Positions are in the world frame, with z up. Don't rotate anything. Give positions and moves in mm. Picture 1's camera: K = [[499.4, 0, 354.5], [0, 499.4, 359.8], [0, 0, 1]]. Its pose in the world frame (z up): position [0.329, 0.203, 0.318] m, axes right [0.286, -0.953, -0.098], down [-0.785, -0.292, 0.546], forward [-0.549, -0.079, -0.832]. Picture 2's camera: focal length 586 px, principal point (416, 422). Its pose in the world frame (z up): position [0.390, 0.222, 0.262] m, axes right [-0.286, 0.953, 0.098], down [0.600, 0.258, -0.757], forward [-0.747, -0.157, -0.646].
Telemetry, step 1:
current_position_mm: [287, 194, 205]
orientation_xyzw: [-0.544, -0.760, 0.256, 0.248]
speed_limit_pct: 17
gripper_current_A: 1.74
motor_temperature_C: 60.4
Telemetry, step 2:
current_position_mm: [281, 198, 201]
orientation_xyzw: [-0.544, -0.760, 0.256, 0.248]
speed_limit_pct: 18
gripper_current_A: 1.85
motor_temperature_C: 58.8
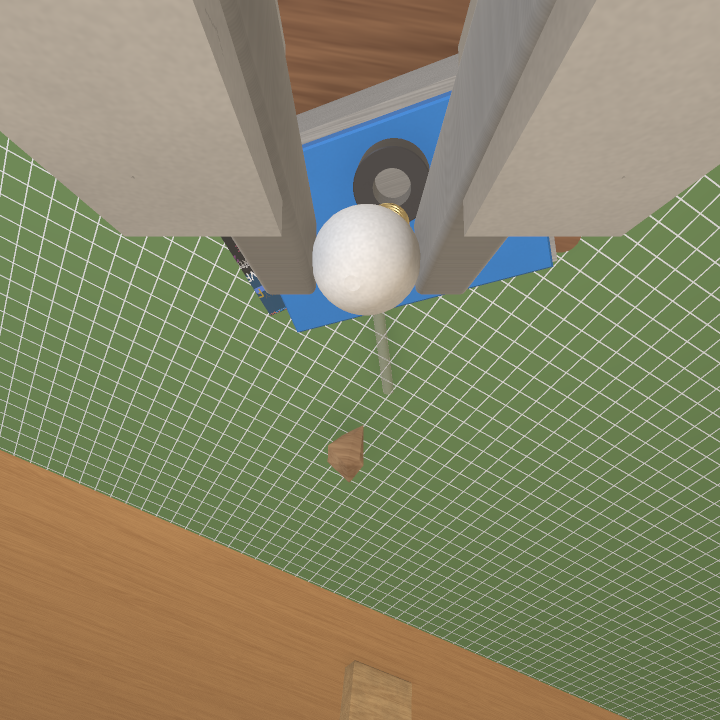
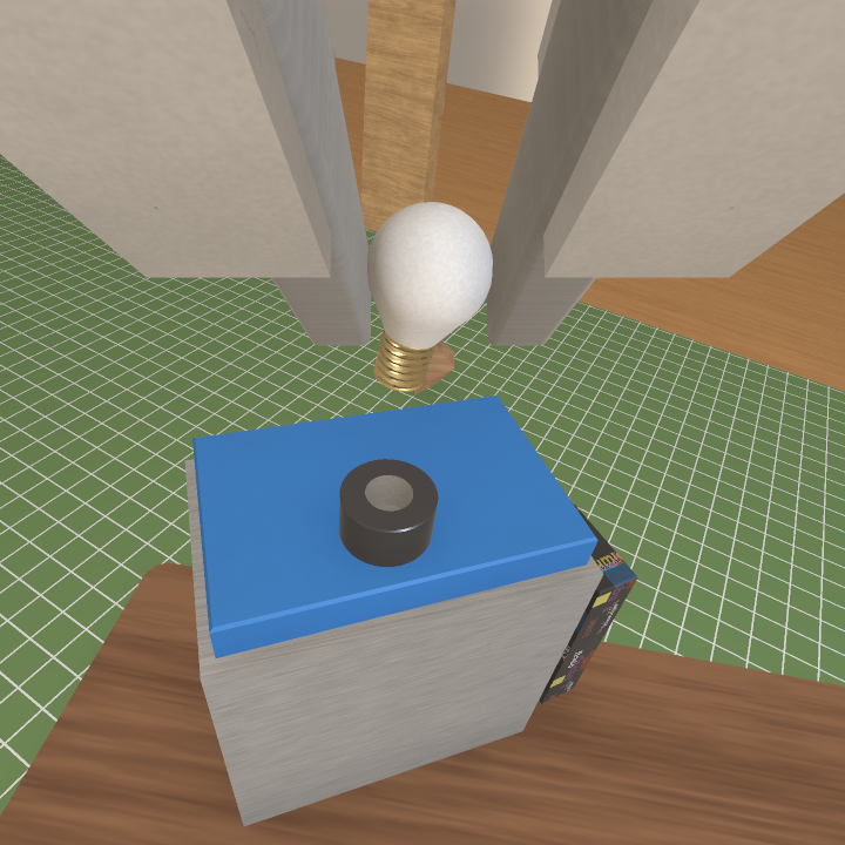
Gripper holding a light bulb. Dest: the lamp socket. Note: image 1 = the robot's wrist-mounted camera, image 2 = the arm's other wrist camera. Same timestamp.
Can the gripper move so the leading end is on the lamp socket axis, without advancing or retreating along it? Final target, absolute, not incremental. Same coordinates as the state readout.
[280, 199, 201]
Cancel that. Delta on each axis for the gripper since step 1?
[-6, 4, -4]
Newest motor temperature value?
58.8 C
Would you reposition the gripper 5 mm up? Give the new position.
[281, 198, 206]
